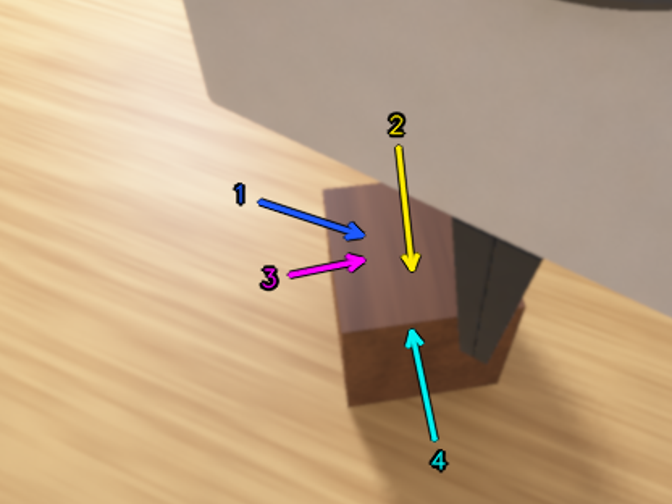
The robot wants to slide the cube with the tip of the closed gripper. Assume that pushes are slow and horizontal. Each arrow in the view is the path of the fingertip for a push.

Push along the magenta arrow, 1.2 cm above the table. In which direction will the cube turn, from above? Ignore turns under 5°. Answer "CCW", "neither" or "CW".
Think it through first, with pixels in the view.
The push goes from (290, 274) to (362, 260).
In the view, it goes mostly right.
The center of mass is at (413, 290). Projected to the push's height, it's at (411, 313).
The push's line passes above the center of mass.
Pushing right, above the center of mass, turns it clockwise.
Answer: CW
